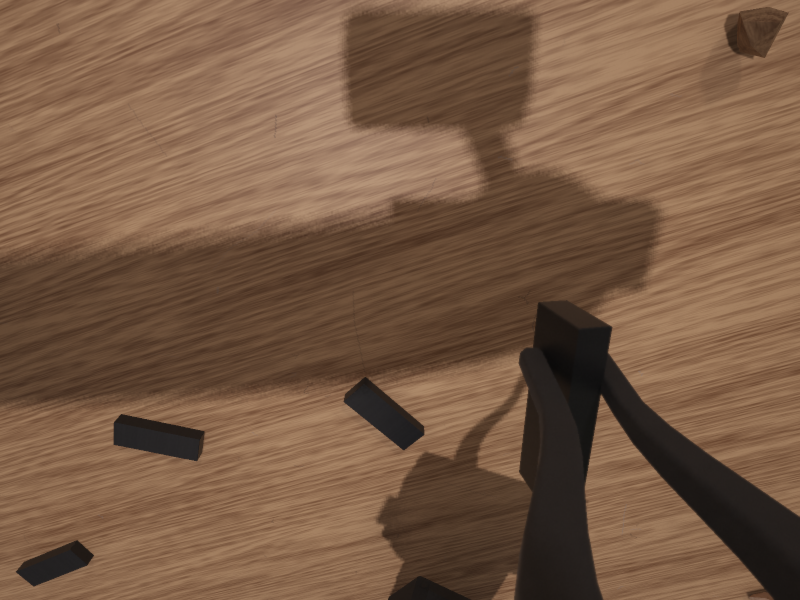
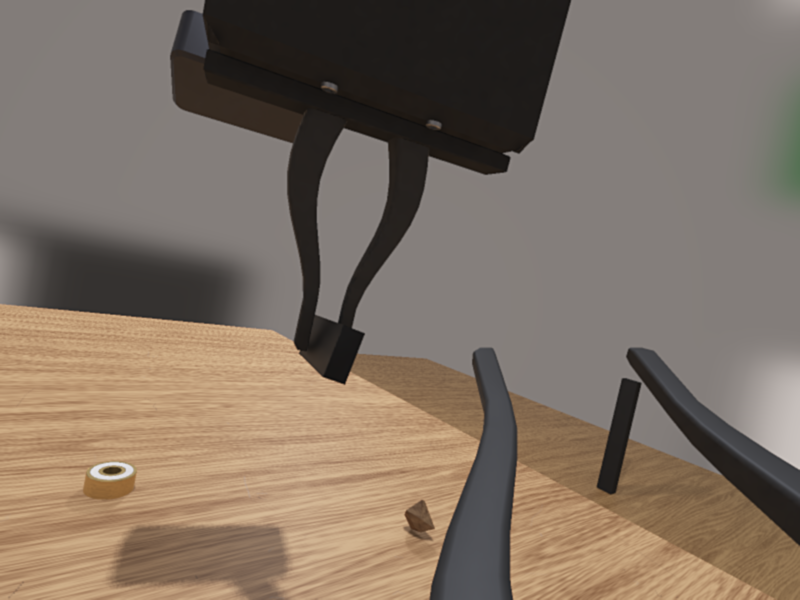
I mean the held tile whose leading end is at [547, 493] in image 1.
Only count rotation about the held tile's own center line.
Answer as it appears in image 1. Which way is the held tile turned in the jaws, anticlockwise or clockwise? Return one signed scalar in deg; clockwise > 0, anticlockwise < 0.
-11
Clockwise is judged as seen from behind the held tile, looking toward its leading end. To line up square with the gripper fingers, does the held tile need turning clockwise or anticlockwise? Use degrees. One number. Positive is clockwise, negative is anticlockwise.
11
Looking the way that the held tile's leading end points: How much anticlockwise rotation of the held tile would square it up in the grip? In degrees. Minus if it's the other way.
-11
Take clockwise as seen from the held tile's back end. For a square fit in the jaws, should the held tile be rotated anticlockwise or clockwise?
Clockwise
